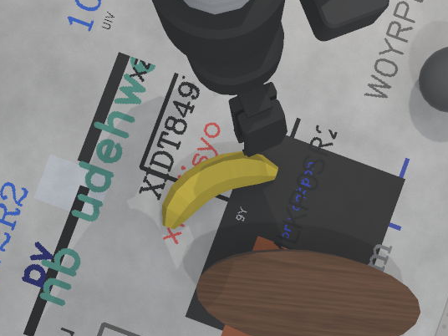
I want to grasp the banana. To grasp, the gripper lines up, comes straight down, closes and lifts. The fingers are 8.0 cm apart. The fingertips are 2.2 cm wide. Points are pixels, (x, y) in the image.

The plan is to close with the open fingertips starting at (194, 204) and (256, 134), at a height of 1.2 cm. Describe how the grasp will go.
A finger hits the banana on the way in.
